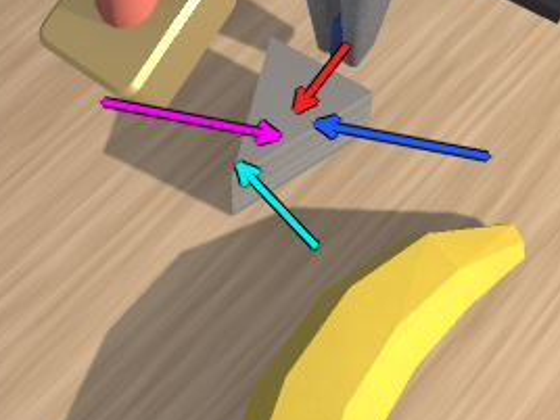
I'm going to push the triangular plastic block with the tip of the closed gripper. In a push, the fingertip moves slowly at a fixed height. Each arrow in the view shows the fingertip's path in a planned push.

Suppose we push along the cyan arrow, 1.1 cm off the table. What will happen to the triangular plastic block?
It slides, and turns clockwise by about 35° (seen from above).
